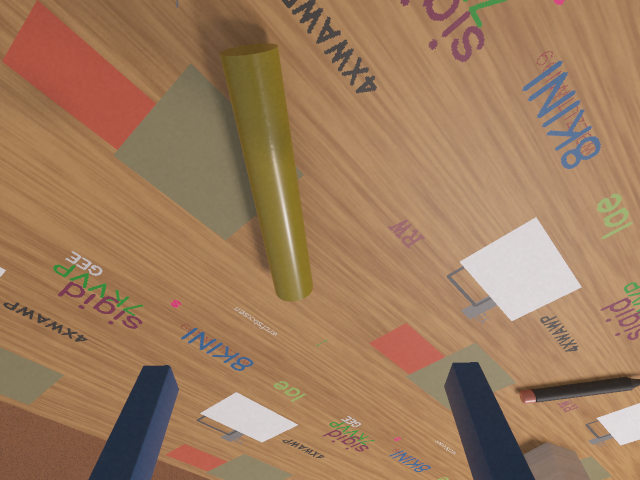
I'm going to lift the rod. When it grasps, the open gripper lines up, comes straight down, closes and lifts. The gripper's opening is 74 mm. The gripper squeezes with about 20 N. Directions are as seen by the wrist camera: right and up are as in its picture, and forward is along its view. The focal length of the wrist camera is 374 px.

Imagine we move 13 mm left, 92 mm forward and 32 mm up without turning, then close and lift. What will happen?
It's held firmly, and lifts cleanly.

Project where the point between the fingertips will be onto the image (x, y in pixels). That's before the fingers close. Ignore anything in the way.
[290, 249]

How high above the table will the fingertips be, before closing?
9 mm
